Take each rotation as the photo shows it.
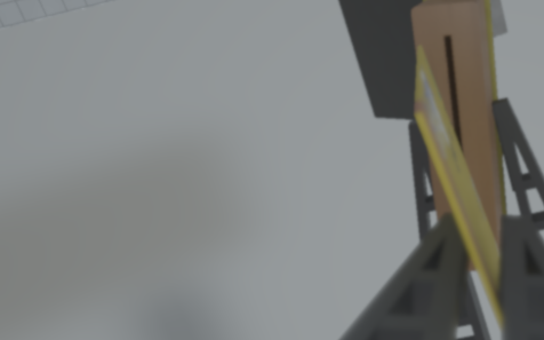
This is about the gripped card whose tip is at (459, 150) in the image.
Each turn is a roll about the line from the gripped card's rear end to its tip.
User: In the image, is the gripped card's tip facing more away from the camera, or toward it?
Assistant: away
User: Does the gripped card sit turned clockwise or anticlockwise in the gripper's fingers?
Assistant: anticlockwise
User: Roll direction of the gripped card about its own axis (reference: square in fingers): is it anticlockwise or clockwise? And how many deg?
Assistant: anticlockwise, 22°
